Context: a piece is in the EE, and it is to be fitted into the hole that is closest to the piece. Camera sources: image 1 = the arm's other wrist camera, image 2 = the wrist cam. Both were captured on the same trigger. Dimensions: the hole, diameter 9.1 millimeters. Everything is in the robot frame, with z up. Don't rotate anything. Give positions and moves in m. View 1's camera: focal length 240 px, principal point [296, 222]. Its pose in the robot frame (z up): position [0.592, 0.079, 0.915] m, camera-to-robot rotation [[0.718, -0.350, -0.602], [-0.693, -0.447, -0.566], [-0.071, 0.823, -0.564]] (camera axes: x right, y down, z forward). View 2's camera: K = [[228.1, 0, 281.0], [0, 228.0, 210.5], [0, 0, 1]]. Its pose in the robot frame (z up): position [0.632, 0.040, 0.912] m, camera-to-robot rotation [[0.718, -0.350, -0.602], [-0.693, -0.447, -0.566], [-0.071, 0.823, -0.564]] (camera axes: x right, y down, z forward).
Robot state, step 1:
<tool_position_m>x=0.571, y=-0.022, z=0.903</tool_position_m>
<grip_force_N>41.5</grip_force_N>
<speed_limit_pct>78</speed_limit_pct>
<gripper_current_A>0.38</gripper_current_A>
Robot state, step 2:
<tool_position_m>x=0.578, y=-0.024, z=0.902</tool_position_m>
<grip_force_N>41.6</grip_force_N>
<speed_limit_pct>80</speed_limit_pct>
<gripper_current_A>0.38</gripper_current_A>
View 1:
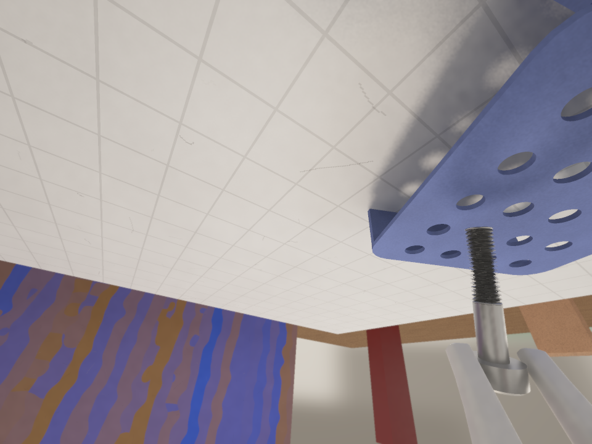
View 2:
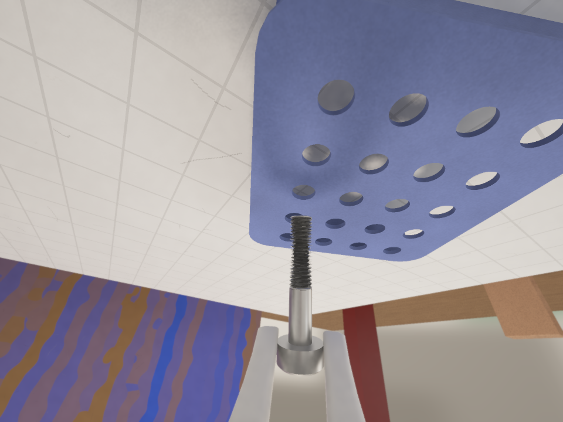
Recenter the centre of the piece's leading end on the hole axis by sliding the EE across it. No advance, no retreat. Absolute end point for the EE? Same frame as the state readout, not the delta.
x=0.579, y=-0.024, z=0.902
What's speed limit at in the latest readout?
80%
